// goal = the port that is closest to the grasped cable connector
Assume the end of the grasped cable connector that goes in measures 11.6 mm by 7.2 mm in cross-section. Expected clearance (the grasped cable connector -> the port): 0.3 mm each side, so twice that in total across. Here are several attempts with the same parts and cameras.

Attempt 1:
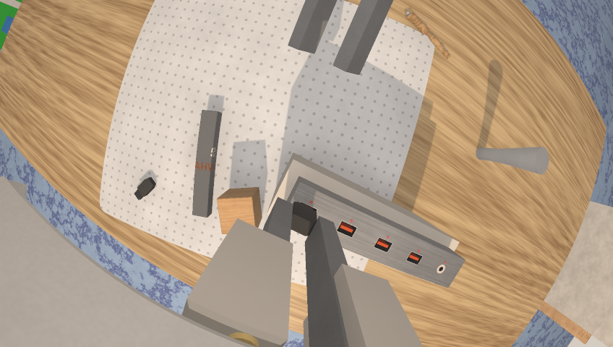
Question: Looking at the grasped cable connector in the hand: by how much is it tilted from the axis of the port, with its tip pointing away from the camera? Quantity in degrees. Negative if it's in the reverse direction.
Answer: +3

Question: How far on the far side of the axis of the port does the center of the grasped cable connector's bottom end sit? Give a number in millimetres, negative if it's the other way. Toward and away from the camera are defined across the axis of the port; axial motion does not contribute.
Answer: -1.3
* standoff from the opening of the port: 0.7 mm

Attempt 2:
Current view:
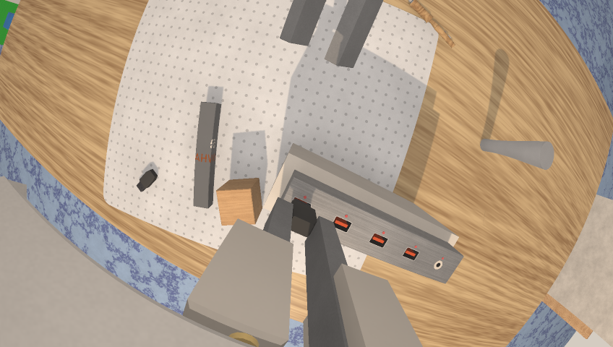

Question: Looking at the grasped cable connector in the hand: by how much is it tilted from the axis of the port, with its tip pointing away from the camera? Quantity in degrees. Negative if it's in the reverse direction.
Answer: 0

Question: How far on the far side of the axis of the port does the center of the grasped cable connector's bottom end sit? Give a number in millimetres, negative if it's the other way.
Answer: 0.0
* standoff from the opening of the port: 1.1 mm

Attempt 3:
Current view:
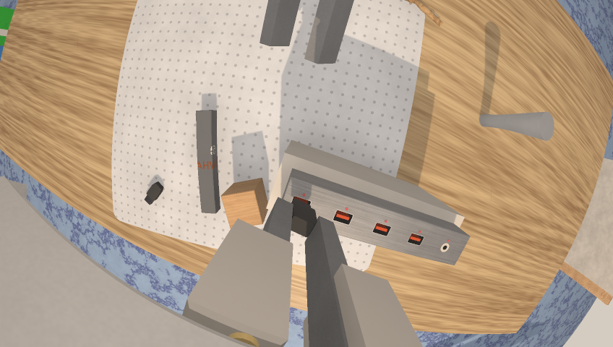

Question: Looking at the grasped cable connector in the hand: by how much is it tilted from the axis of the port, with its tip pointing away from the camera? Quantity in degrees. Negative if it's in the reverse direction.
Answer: +2

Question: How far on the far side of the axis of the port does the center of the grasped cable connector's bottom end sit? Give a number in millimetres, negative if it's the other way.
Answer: 0.0
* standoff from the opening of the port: 5.0 mm

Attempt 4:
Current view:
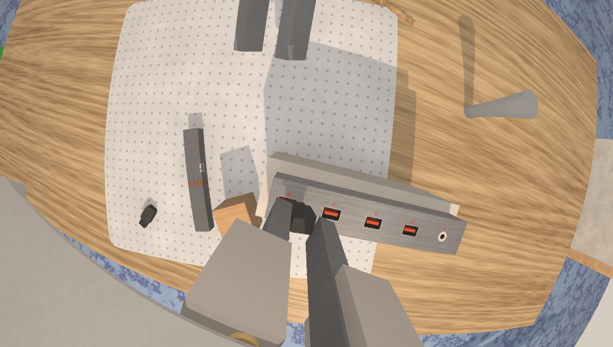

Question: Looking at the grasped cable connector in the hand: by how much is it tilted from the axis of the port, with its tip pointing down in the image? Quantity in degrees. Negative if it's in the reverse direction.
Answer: -3

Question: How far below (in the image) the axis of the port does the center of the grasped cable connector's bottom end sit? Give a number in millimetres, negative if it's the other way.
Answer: +1.0

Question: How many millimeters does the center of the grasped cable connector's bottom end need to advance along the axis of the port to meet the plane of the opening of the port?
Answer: Can't tell exactly from nearly end-on: roughly 0 to 15 mm. A look from the side would settle it.

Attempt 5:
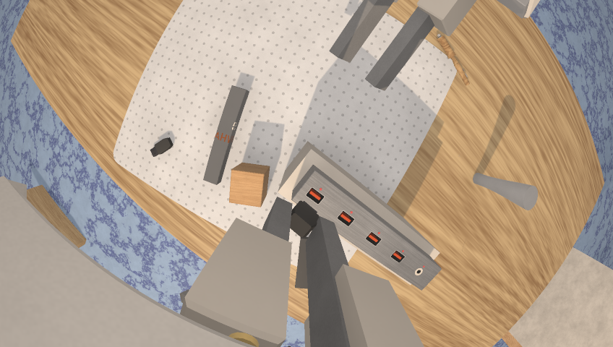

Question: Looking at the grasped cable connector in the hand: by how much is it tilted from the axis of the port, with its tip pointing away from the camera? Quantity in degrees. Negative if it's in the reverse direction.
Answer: +7

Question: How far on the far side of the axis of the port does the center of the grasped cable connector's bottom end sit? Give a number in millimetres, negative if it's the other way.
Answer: +0.9

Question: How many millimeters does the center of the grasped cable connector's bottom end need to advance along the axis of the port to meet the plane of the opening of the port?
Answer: Can't tell exactly at this size: roughly 21 to 41 mm. A closer look would settle it.

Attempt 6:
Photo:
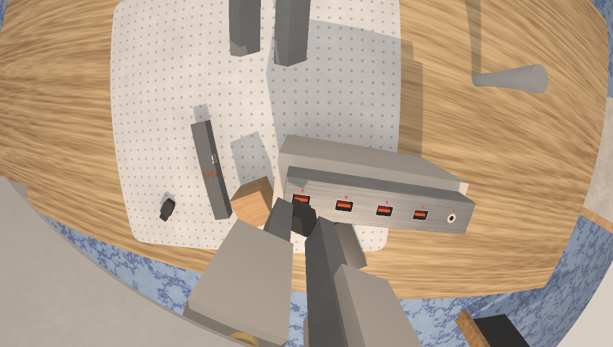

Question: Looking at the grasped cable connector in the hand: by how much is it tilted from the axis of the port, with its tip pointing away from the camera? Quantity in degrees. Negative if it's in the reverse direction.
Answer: +5

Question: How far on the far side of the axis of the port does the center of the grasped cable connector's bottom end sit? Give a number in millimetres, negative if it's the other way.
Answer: -0.2
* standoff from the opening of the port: 11.6 mm

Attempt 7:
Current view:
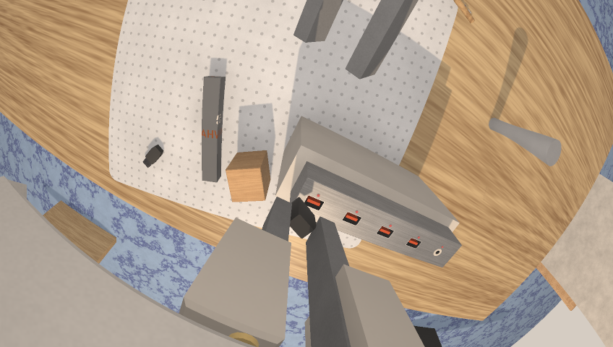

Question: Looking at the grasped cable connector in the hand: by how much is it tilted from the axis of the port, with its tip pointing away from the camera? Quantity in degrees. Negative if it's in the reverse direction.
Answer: +13

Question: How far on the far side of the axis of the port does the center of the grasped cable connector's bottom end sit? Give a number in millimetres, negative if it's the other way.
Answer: -2.3
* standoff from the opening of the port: 7.3 mm
